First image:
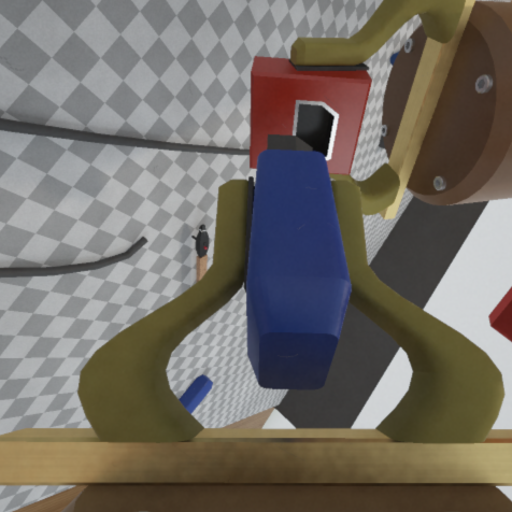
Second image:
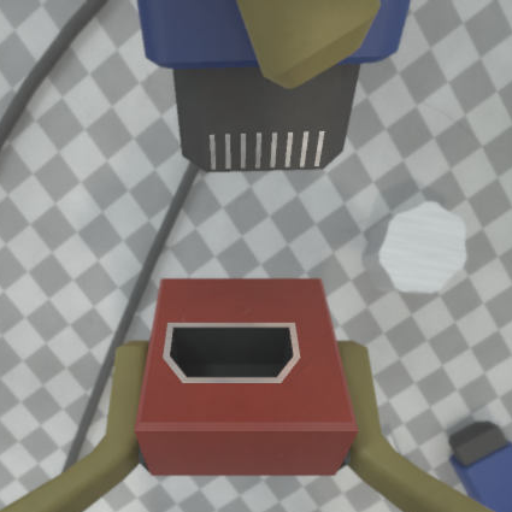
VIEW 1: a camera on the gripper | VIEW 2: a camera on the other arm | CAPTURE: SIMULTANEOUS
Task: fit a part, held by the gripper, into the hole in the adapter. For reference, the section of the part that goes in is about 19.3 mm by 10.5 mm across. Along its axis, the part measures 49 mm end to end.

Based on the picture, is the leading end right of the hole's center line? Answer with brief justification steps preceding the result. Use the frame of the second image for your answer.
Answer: Leading end at (261, 151), hole at (231, 351)
Gap along the axis ≈ 26.7 mm
Pushed straight in, it lands at (251, 315)
Its miss has a component of 18.2 px right
Scale that way ≈ 5.89 px/mm
Offset = 18.2 / 5.89 = 3.1 mm
So: Yes
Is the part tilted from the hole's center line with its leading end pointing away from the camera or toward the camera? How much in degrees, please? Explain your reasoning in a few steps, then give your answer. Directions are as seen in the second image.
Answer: If it were straight, the part would be seen about 69° from end-on
It's seen about 68° from end-on
Its rear end leans 69 - 68 = 1° toward the camera, so its leading end points away from the camera
So: Away, 1°
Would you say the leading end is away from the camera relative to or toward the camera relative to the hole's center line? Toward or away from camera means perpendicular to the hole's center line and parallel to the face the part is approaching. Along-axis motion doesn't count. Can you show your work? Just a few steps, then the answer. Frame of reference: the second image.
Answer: The second image: leading end at (261, 151), hole at (231, 351)
The first image: leading end at (287, 170), hole at (313, 136)
Let g be the gap along the axis, d the offset away from the second image's camera, and s the offset to the right in the second image
s ≈ 3.1 mm
In the second image it looks 24.3 mm out along the axis: 0.67 g + 0.74 d - 0.03 s = 24.3
In the first image it looks -7.3 mm across the axis (right is positive): -0.95 d + 0.3 s = -7.3
Solving: g = 26.8 mm, d = 8.7 mm
So: Away
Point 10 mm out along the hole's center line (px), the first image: (315, 151)
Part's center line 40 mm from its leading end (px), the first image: (292, 310)
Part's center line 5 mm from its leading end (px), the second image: (263, 103)
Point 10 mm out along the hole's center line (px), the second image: (232, 303)
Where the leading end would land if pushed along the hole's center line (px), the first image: (287, 123)
